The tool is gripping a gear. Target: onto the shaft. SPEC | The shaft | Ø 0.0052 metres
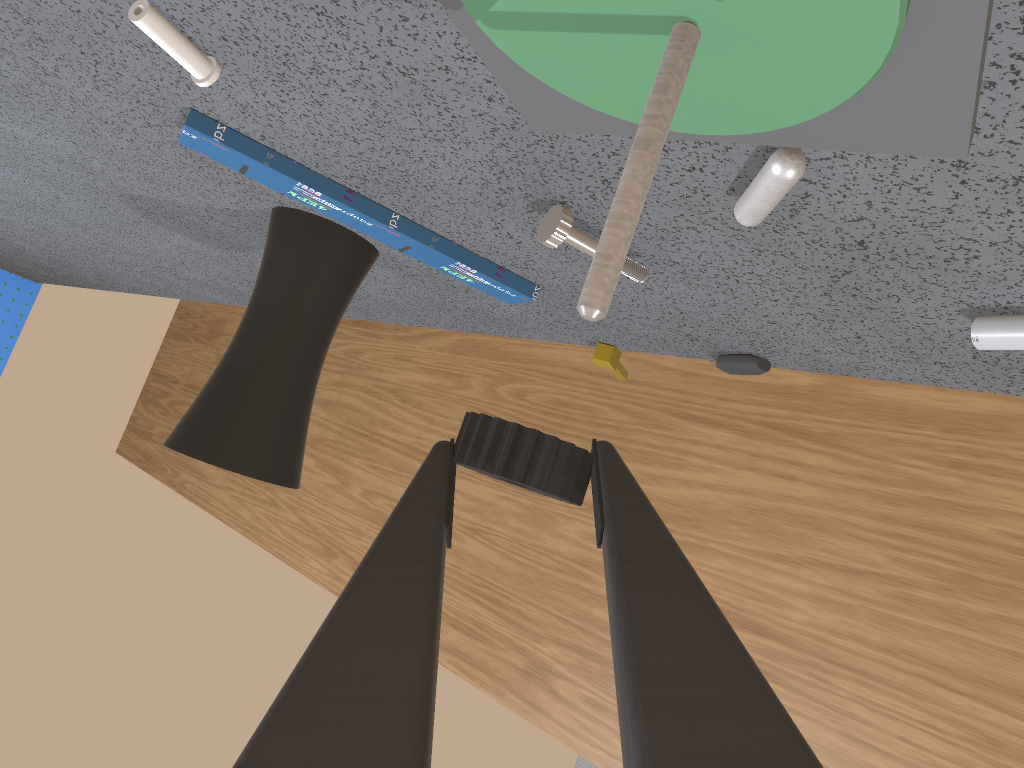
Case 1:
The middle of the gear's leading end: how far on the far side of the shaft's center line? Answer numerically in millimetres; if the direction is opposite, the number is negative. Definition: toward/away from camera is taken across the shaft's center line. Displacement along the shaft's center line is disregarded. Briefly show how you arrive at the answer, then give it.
Leading end at (531, 435), shaft at (588, 318)
Gap along the axis ≈ 21.7 mm
Pushed straight on, it lands at (574, 309)
Its miss has a component of 4.1 px nearer to the camera
Scale that way ≈ 1.57 px/mm
Offset = 4.1 / 1.57 = 2.6 mm
=> -2.6
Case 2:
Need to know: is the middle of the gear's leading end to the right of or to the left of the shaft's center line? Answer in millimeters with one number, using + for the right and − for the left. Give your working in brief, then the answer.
Leading end at (531, 435), shaft at (588, 318)
Gap along the axis ≈ 21.7 mm
Pushed straight on, it lands at (574, 309)
Its miss has a component of 16.5 px to the left
Scale that way ≈ 6.11 px/mm
Offset = 16.5 / 6.11 = 2.7 mm
=> -2.7
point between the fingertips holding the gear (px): (523, 451)
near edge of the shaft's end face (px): (589, 316)
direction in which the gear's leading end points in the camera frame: [0.33, -0.93, 0.15]
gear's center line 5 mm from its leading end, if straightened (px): (520, 465)
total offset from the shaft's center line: 3.8 mm
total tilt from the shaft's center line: 0°
